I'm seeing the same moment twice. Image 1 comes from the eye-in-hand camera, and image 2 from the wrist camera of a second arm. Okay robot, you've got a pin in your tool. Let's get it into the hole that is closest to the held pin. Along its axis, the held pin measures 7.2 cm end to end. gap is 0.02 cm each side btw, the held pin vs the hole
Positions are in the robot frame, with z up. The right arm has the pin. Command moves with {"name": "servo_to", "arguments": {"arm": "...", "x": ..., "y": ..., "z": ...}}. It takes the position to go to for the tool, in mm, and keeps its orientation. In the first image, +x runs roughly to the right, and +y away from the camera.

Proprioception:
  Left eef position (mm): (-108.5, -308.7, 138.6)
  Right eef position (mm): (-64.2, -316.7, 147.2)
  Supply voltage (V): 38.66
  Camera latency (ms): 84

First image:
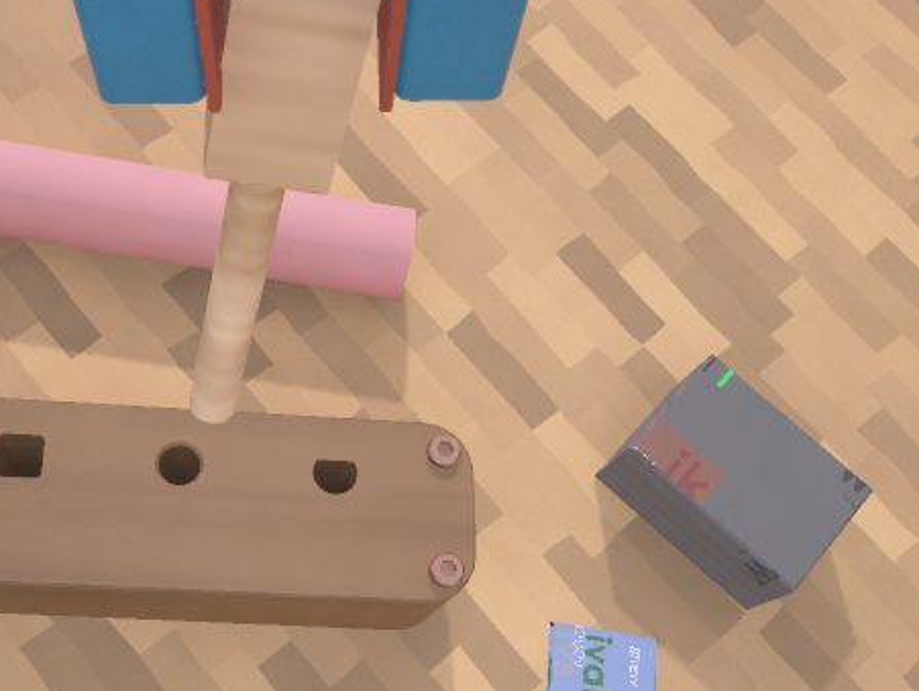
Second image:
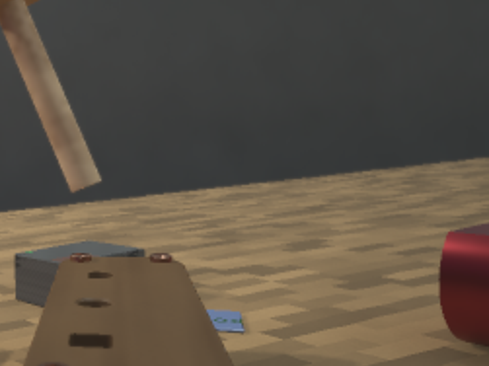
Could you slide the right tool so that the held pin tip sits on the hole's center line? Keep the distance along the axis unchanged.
{"name": "servo_to", "arguments": {"arm": "right", "x": -68.8, "y": -317.9, "z": 147.2}}
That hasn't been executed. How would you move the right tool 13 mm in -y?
{"name": "servo_to", "arguments": {"arm": "right", "x": -64.2, "y": -329.7, "z": 147.2}}
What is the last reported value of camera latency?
84 ms
